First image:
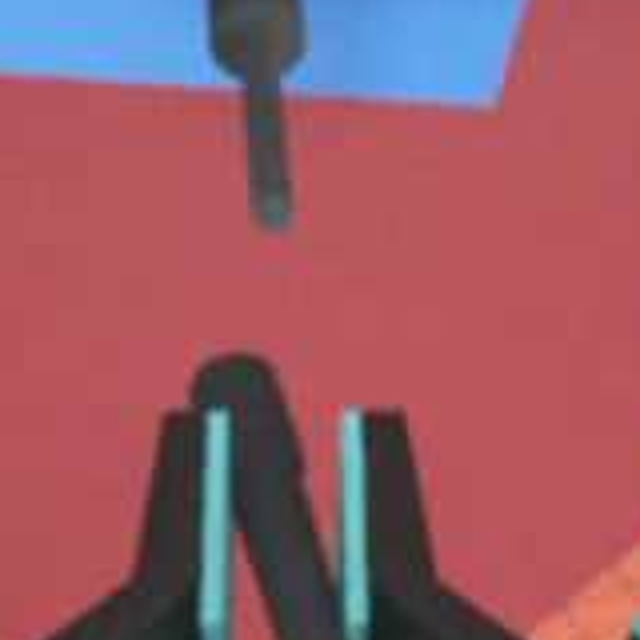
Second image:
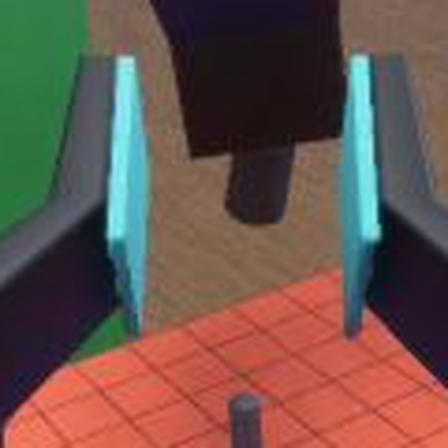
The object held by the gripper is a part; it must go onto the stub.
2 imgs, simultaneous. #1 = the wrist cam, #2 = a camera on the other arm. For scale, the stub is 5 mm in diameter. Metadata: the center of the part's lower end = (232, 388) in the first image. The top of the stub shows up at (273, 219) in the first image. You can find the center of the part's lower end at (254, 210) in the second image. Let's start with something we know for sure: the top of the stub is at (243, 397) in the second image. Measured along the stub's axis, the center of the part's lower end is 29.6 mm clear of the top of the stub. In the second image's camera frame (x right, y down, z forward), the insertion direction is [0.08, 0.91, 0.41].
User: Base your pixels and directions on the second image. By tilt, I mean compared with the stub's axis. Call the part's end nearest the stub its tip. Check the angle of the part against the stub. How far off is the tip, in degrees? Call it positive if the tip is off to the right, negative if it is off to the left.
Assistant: -11°
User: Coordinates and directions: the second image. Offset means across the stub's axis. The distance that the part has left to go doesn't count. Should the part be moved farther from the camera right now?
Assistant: No
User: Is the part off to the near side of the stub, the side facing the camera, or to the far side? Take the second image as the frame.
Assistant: far
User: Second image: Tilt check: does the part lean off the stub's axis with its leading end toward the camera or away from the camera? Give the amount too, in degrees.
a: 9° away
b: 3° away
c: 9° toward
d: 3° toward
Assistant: a
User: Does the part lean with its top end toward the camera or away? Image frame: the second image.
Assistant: toward
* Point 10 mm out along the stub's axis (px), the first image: (278, 279)
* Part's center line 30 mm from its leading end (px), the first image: (296, 587)
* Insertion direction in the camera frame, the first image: [-0.05, -0.82, 0.57]
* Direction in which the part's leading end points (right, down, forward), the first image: [-0.20, -0.68, 0.71]
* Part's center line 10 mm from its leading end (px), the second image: (263, 154)
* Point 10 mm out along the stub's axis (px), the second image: (238, 342)
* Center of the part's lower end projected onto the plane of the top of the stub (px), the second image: (266, 376)
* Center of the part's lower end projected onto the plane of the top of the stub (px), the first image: (221, 195)
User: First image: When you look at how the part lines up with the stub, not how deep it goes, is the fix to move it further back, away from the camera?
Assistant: Yes
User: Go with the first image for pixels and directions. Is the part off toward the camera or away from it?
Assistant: toward
